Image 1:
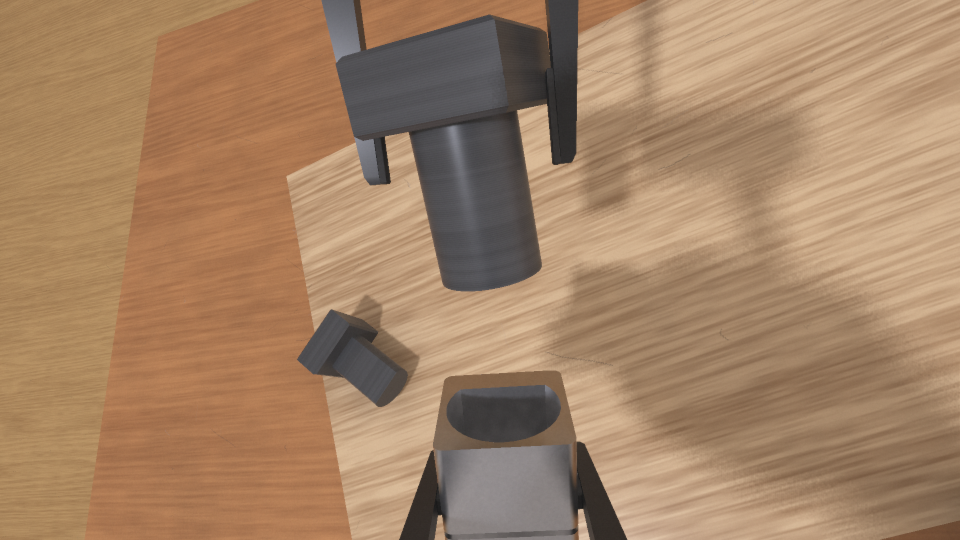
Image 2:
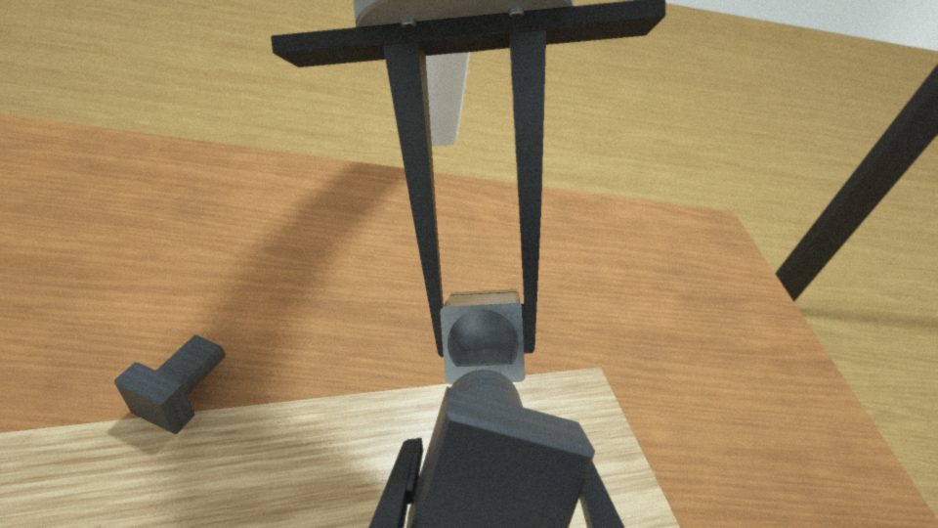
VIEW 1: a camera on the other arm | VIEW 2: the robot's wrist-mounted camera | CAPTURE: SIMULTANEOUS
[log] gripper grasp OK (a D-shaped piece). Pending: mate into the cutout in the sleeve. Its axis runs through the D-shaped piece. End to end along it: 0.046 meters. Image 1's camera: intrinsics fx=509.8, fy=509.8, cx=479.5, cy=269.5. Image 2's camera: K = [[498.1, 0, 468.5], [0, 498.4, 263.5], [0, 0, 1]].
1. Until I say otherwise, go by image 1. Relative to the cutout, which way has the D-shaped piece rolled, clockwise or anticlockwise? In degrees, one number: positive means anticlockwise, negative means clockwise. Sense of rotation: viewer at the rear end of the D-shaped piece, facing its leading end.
-21
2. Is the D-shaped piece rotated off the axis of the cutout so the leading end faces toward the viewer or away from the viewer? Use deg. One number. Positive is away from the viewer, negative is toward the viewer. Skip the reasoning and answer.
-1
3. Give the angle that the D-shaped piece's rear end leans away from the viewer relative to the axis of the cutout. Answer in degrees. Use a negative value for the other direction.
1
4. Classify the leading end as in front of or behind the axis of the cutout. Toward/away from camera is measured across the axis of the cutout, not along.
Behind
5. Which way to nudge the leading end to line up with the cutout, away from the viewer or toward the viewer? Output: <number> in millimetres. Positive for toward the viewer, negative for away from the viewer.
10.5
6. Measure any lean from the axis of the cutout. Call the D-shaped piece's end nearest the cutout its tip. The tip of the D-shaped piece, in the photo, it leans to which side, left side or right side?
right
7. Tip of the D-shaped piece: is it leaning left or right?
Right.
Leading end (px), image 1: (491, 272)
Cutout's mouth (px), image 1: (503, 405)
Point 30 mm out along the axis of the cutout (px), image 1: (492, 270)
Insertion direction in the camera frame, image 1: [0.08, 0.95, 0.31]
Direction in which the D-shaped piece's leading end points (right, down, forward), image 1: [0.19, 0.94, 0.29]
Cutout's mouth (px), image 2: (482, 344)
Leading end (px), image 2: (483, 405)
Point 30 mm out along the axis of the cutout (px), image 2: (478, 375)
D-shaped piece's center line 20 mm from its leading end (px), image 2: (488, 439)
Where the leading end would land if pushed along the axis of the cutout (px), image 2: (486, 374)
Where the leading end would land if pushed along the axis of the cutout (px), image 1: (500, 379)
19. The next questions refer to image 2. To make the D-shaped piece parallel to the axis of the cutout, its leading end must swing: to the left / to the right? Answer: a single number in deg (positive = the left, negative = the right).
-6
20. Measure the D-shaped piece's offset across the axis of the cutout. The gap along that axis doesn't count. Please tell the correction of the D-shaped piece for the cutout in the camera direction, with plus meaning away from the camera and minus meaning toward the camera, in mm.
-10.2 mm
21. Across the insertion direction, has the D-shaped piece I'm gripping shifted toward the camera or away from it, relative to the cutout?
It has shifted away from the camera.
